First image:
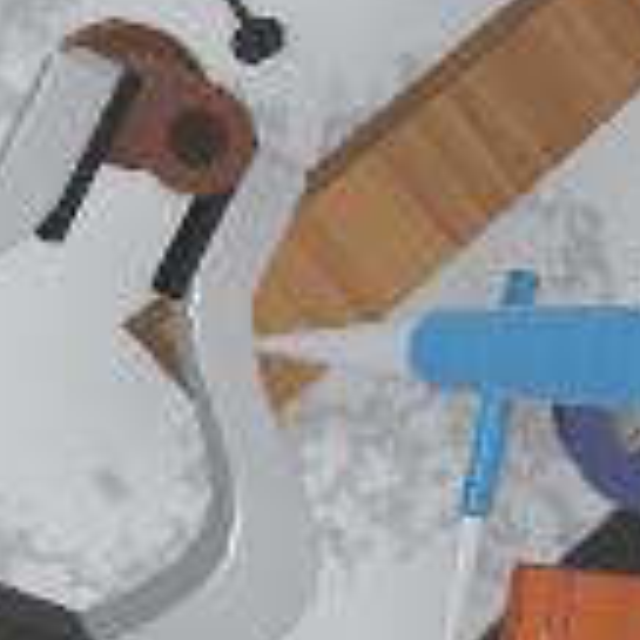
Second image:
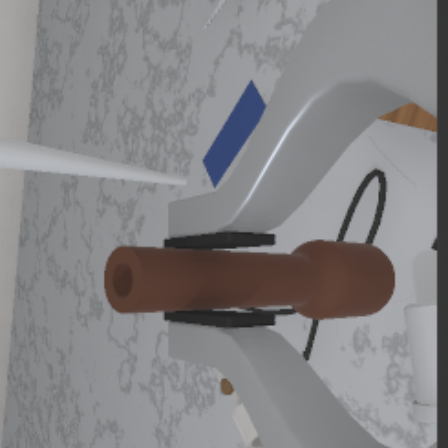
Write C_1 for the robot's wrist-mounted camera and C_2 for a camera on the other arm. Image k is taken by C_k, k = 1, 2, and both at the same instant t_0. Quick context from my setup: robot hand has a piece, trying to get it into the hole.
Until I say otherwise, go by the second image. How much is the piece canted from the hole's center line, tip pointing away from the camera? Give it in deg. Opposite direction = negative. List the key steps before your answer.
If it were straight, the piece would be seen about 50° from end-on
It's seen about 64° from end-on
Its tail end leans 64 - 50 = 14° further from the camera, so its tip points nearer to the camera
Answer: -14
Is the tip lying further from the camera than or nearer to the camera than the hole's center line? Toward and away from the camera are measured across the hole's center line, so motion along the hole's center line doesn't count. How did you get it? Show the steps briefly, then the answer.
Tip at (185, 181), hole at (122, 279)
Gap along the axis ≈ 0.3 mm
Pushed straight in, it lands at (186, 181)
Its miss has a component of 57.2 px nearer to the camera
Scale that way ≈ 3.36 px/mm
Offset = 57.2 / 3.36 = 17.0 mm
Answer: Nearer
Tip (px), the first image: (252, 343)
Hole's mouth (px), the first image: (197, 138)
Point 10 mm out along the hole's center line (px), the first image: (211, 147)
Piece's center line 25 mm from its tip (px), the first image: (329, 346)
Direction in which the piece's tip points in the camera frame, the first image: [-0.56, -0.03, 0.83]
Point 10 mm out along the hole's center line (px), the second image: (77, 279)
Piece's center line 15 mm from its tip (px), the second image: (99, 168)
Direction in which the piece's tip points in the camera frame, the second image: [0.90, 0.06, 0.44]
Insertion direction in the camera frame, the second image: [0.77, 0.00, 0.64]
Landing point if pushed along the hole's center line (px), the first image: (252, 343)
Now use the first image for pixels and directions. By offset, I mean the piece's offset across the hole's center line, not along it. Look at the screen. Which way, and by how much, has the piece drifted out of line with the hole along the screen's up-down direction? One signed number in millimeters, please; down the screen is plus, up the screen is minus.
+24.5 mm
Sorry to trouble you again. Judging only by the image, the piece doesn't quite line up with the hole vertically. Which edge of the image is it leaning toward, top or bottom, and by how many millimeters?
Bottom, 24.5 mm
